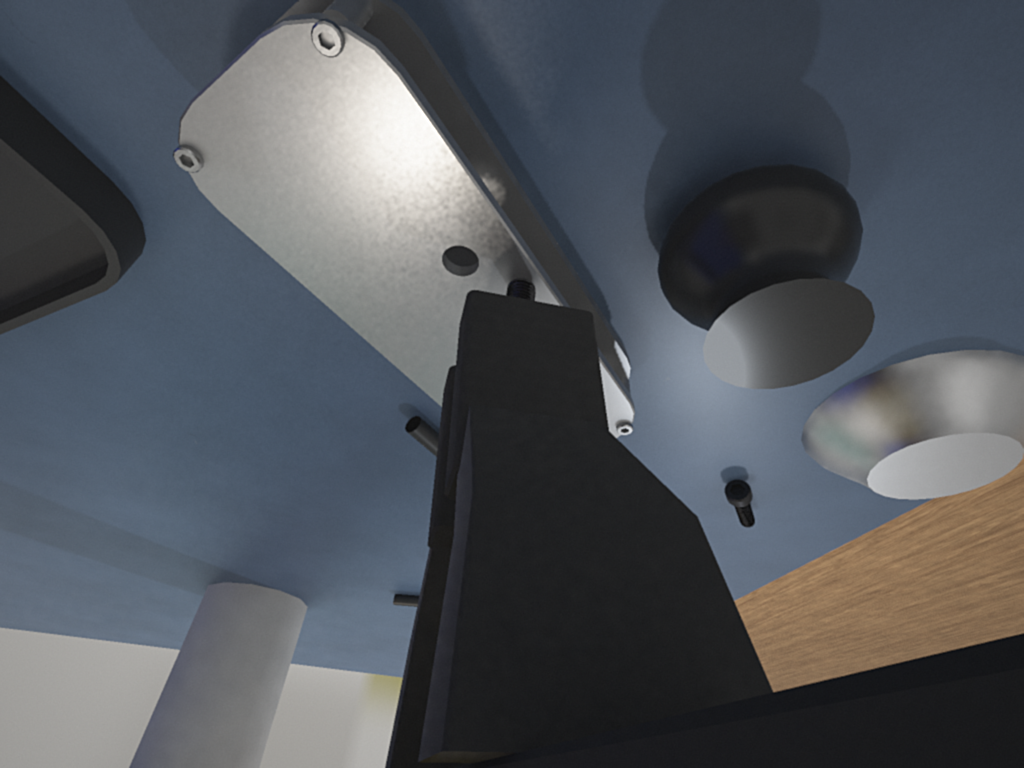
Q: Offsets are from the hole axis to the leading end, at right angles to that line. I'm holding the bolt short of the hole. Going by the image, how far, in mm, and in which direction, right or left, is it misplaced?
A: 13.0 mm, right
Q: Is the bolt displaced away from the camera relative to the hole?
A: Yes
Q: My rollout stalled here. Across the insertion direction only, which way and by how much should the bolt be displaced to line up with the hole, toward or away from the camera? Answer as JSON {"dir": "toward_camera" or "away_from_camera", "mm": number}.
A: {"dir": "toward_camera", "mm": 3.4}
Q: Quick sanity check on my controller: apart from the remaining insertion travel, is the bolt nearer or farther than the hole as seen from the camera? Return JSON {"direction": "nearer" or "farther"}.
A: {"direction": "farther"}
